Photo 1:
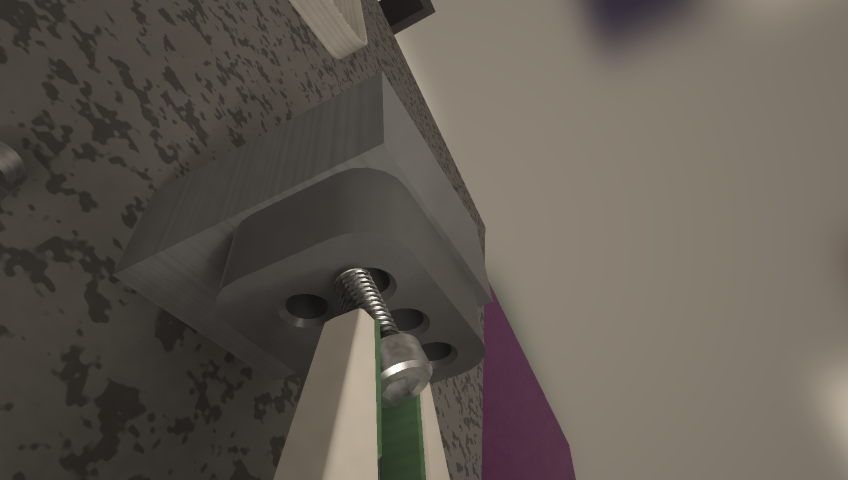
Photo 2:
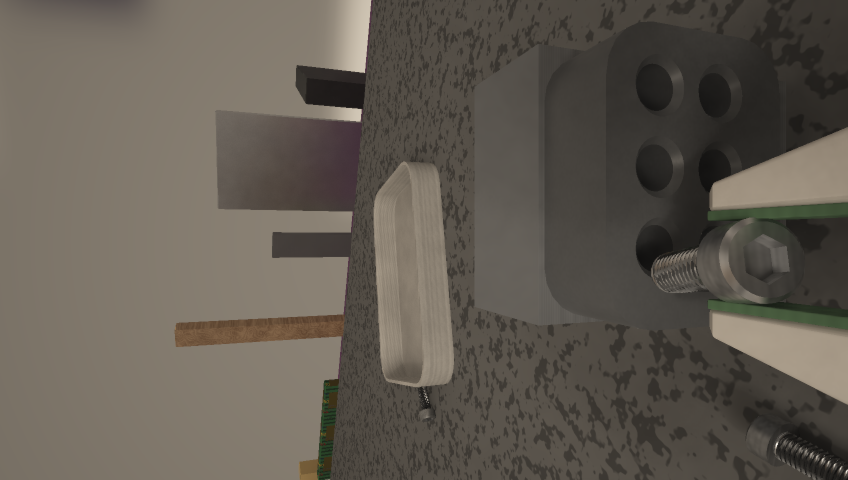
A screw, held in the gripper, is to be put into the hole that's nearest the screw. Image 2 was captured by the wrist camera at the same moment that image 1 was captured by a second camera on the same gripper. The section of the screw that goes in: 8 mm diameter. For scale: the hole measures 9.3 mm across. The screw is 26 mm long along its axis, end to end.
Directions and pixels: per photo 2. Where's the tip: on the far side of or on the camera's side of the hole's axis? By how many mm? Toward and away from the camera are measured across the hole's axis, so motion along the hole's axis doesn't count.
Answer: 1.2 mm to the far side
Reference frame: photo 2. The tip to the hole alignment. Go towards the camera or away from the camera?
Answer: towards
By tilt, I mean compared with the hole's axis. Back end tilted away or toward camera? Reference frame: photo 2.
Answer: toward
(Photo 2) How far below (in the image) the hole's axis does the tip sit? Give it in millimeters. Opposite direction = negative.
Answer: 4.6
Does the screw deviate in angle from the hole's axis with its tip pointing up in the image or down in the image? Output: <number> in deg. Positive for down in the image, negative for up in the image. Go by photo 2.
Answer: 7
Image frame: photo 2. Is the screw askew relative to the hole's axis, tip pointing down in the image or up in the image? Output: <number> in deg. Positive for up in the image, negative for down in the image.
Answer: -7
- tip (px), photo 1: (352, 280)
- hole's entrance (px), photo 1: (368, 286)
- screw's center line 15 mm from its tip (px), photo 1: (377, 336)
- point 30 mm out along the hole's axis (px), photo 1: (367, 423)
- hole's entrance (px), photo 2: (660, 248)
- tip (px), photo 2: (670, 272)
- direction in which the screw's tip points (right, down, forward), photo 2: [-0.02, 0.14, 0.99]
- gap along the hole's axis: 1.4 mm
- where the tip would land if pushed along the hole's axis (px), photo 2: (664, 272)
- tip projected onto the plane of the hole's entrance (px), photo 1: (352, 275)
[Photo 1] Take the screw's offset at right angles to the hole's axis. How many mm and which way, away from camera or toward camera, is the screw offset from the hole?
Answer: 3.4 mm toward the camera.
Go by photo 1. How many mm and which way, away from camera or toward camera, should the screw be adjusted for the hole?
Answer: 3.4 mm away from the camera.
